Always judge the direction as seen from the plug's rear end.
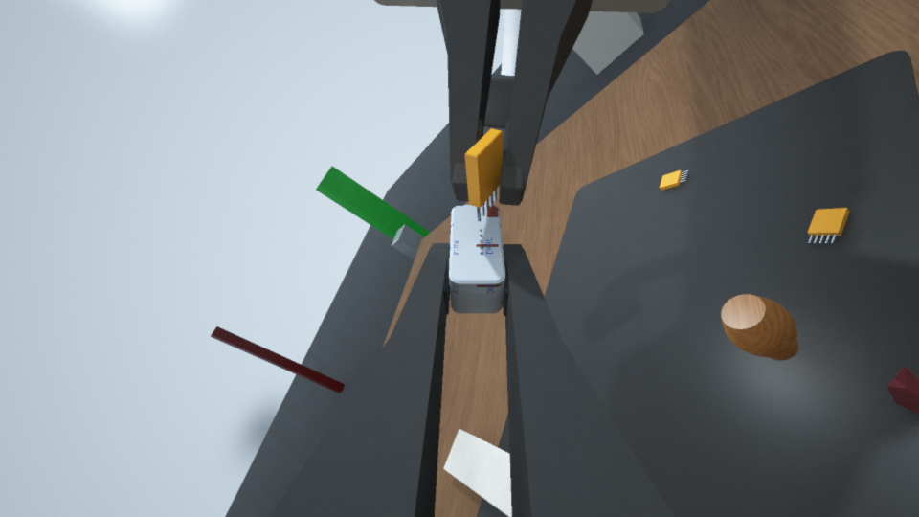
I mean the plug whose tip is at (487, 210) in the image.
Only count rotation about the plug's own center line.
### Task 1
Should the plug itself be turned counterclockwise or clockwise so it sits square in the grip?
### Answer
counterclockwise
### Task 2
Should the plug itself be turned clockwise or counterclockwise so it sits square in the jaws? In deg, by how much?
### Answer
counterclockwise, 22.5°
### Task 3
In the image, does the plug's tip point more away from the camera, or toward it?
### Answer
away
